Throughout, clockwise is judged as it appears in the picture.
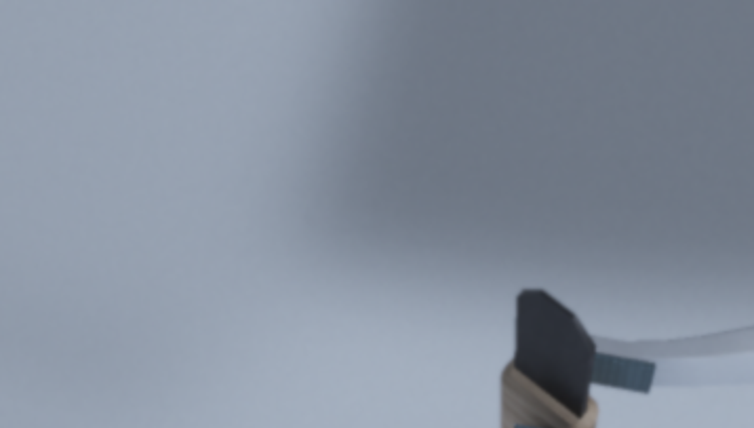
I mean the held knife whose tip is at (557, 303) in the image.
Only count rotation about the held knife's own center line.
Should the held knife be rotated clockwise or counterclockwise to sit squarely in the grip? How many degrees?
27.6 degrees counterclockwise

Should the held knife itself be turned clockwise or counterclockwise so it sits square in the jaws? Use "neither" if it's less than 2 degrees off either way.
counterclockwise
